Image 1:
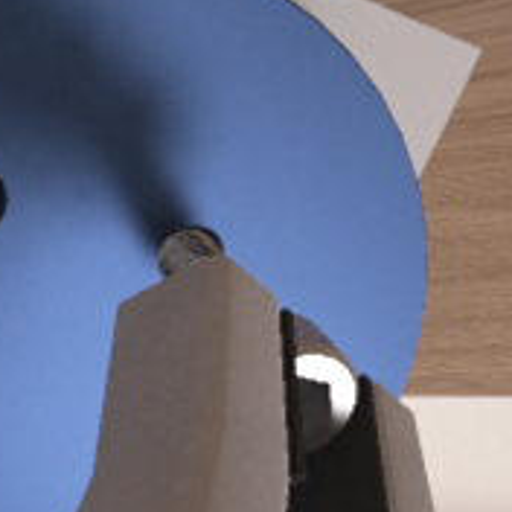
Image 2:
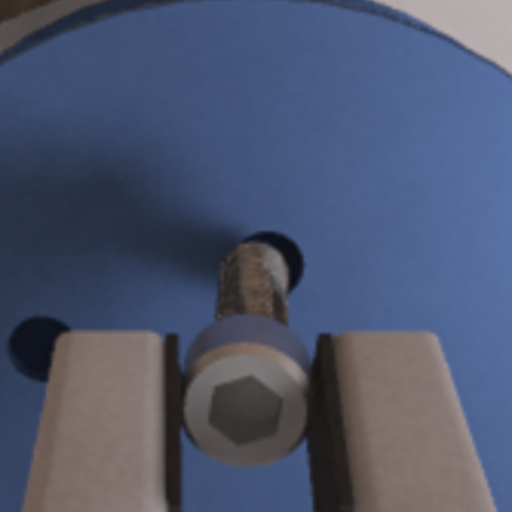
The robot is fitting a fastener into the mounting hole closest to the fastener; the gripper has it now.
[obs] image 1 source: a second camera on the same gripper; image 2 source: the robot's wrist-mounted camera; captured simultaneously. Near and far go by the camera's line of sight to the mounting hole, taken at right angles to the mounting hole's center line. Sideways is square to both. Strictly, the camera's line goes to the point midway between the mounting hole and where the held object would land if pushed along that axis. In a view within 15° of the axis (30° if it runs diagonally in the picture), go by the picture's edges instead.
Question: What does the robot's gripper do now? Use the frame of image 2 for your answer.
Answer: Tilt the fastener's back end 5° right, pivoting on its tip. Shift the fastener 1.7 mm right. Then guide it straight in.

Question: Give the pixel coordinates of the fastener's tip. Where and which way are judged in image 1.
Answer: (186, 257)

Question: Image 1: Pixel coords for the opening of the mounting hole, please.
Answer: (191, 258)

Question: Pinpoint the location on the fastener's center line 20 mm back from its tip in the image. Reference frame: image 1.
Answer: (244, 332)

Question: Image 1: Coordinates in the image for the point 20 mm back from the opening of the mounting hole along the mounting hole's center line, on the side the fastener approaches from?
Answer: (259, 336)

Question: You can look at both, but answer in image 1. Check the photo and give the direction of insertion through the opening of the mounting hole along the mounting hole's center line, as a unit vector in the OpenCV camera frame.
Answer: [-0.37, -0.43, 0.82]

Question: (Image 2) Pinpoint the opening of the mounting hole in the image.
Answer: (267, 266)

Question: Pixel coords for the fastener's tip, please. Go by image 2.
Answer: (253, 272)

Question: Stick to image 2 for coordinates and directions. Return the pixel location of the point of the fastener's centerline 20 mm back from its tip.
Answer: (249, 340)

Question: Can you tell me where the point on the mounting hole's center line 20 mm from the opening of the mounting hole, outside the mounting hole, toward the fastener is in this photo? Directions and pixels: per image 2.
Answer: (280, 331)

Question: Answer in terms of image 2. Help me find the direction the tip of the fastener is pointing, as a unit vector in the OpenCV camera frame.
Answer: [0.11, -0.33, 0.94]

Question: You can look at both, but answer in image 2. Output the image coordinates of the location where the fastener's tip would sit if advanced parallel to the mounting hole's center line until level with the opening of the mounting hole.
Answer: (253, 267)

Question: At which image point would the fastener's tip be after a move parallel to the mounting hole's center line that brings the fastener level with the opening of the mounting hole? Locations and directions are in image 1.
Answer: (181, 252)

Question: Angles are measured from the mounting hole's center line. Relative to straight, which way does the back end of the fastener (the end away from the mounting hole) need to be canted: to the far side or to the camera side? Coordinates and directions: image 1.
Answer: Far side
